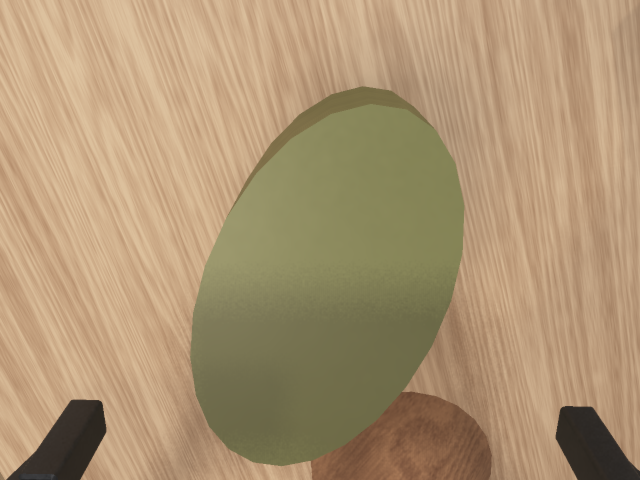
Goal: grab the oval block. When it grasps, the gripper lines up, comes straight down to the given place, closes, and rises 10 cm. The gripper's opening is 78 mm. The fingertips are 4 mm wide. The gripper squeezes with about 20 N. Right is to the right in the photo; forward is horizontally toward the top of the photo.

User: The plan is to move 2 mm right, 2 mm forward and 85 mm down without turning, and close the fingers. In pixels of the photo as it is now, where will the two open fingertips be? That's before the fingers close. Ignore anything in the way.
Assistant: (209, 237) and (463, 239)

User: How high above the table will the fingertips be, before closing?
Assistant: 30 mm

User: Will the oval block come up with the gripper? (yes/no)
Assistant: yes

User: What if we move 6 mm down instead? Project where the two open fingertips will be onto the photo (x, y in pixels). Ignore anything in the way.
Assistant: (117, 394) and (544, 400)

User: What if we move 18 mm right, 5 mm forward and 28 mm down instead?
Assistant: (231, 317) and (596, 321)
